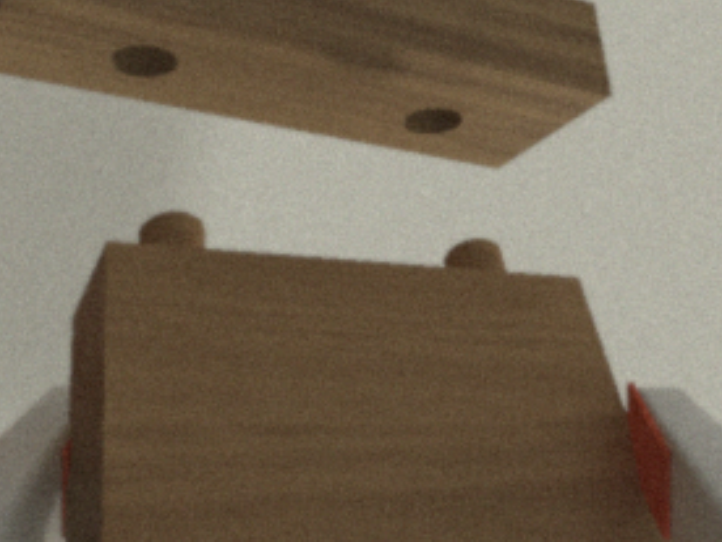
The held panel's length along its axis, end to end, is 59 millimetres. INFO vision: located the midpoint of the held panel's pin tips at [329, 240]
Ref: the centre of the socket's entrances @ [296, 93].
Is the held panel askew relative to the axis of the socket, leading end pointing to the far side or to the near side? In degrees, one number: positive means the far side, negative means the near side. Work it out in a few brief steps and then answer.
If it were straight, the held panel would be seen about 71° from end-on
It's seen about 59° from end-on
Its rear end leans 71 - 59 = 12° to the near side, so its leading end points to the far side
=> 12

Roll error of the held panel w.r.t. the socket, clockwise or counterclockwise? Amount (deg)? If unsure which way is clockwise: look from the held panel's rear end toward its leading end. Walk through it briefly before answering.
Across its leading end, its midline runs from [140, 224] to [495, 254]
Matched to the socket, that would run from [145, 216] to [489, 260]
So it's rolled about 4° counterclockwise
=> 4° counterclockwise

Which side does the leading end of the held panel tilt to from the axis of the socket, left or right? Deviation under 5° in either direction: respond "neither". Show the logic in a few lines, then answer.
Leading end at [329, 240]
30 mm back along its center line: [366, 461]
If it were straight, that would be at [334, 480]
The difference has a component of 31.1 px right
At about 8.23 px/mm, that's 31.1 / 8.23 = 3.8 mm
Its rear end leans asin(3.8 / 30) = 7° that way, so its leading end points left
=> left

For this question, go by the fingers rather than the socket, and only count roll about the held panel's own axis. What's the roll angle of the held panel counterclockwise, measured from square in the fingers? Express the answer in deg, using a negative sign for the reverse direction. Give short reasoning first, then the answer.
Across its leading end, its midline runs from [140, 224] to [495, 254]
Square in the fingers, that would run from [135, 269] to [515, 212]
So it's rolled about 23° clockwise
=> -23

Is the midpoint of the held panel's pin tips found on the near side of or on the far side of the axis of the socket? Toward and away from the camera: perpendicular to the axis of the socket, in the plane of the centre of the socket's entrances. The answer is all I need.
far side

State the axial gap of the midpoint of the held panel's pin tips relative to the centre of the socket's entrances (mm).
18.3

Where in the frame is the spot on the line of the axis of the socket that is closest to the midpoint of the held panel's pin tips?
[296, 217]

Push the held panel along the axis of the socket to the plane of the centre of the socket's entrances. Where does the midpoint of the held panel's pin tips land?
[327, 120]
